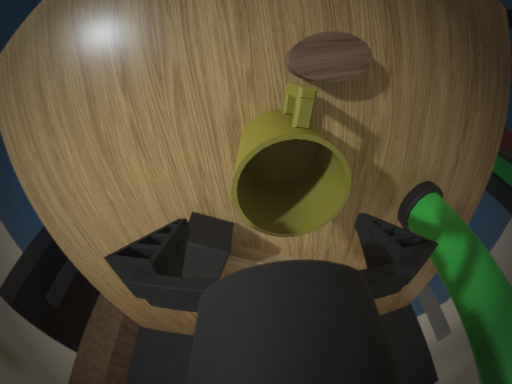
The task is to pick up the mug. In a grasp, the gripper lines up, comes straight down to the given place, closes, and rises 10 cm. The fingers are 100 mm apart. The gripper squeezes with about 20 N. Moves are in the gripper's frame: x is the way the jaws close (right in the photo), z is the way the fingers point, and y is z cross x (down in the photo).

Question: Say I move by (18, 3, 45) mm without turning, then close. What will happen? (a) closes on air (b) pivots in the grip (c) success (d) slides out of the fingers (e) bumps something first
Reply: c

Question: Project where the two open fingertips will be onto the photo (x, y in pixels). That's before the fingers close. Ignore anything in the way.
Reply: (227, 187) and (352, 184)

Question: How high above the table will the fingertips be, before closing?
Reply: 69 mm

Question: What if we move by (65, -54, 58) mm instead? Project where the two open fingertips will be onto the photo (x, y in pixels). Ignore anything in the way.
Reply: (290, 107) and (402, 118)

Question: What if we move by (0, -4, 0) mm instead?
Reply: (187, 219) and (357, 214)
